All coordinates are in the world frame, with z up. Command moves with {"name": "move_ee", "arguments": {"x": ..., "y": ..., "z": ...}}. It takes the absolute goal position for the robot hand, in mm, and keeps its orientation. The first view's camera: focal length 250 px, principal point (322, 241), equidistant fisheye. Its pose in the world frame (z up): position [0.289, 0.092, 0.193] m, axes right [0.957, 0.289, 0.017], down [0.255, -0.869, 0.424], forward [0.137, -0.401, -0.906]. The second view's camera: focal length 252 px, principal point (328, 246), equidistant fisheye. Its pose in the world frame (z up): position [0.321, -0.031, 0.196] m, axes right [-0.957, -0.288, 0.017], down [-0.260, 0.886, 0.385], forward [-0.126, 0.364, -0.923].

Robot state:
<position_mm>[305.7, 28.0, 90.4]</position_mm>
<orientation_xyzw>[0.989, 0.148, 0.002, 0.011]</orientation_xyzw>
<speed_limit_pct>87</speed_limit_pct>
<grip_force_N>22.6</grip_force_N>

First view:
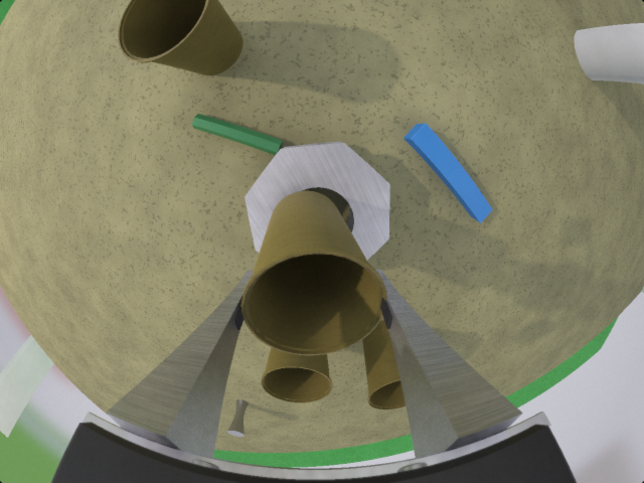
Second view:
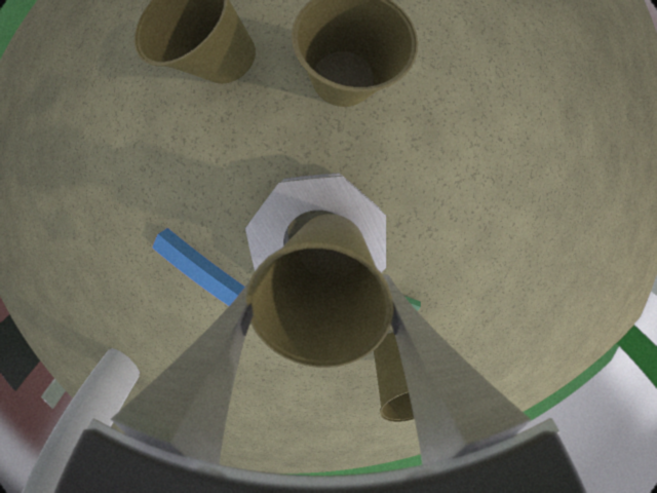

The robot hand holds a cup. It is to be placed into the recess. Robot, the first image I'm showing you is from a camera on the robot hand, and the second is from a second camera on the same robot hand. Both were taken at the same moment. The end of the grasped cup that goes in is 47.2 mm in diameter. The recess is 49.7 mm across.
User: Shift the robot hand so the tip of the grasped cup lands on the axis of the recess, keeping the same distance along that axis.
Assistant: {"name": "move_ee", "arguments": {"x": 313.8, "y": 29.7, "z": 90.4}}

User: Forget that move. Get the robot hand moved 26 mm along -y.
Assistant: {"name": "move_ee", "arguments": {"x": 305.7, "y": 2.0, "z": 90.4}}
